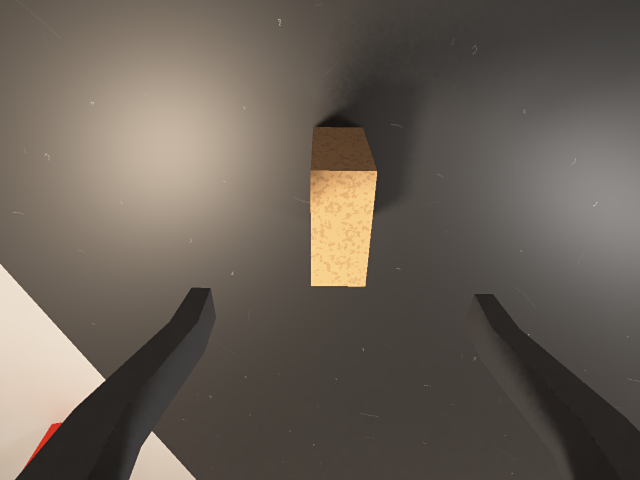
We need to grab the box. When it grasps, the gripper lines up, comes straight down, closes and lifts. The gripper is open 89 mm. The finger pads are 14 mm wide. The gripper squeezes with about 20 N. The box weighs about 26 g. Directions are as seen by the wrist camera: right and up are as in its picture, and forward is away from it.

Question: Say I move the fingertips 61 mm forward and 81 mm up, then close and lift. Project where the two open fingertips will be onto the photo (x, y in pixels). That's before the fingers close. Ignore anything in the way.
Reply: [247, 125] and [419, 130]

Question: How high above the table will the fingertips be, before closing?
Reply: 13 mm

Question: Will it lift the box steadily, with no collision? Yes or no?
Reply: Yes
